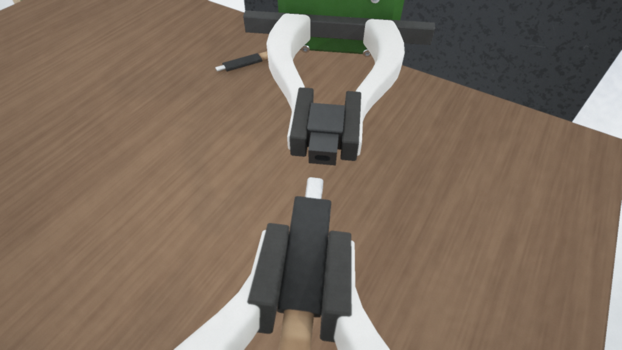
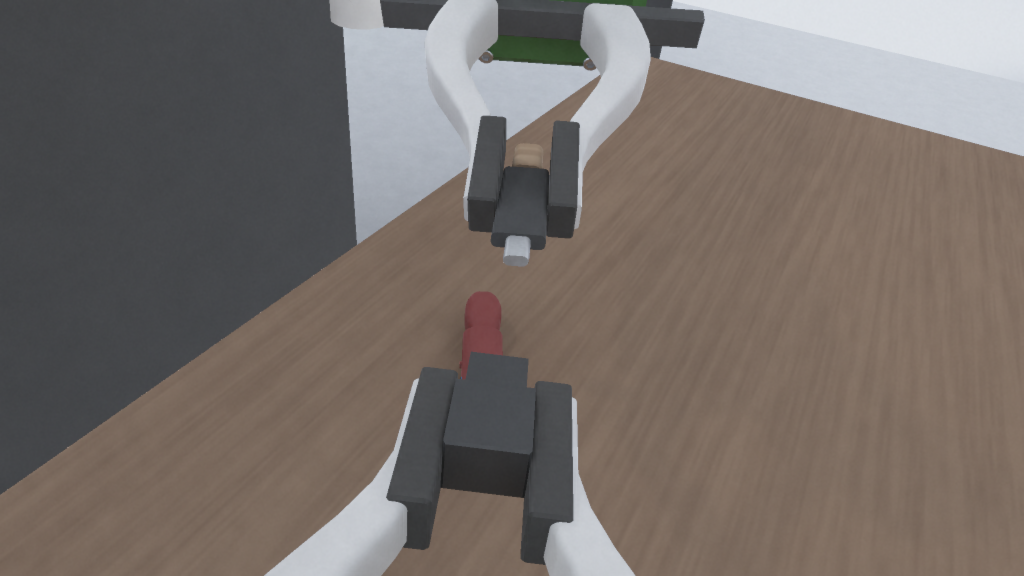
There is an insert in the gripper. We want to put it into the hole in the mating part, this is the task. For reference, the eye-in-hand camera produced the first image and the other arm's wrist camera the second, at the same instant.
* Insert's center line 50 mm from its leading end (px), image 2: [527, 163]
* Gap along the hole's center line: 19.4 mm
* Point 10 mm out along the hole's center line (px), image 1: [319, 179]

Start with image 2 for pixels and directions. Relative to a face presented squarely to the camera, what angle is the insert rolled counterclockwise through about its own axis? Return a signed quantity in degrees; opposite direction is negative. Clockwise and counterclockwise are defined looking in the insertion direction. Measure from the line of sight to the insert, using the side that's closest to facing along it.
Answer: -3
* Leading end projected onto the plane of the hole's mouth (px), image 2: [509, 317]
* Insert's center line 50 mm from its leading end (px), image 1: [295, 340]
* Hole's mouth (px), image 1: [322, 158]
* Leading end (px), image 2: [515, 260]
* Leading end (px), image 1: [315, 180]
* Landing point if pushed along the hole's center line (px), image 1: [320, 135]
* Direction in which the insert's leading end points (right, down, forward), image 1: [0.11, -0.81, 0.58]
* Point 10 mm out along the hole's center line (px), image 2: [502, 338]

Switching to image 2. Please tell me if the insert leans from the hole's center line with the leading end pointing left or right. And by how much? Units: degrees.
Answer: 0°

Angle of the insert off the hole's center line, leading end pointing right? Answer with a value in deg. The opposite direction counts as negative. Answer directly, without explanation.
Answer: 0
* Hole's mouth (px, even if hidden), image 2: [497, 371]

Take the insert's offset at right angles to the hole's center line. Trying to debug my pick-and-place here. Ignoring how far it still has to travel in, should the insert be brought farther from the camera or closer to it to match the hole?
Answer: Farther

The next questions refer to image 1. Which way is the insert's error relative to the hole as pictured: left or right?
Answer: Left

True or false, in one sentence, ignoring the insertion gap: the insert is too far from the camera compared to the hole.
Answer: False, it is not too far from the camera.

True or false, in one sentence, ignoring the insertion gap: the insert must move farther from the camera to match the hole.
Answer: True, it must move farther from the camera.
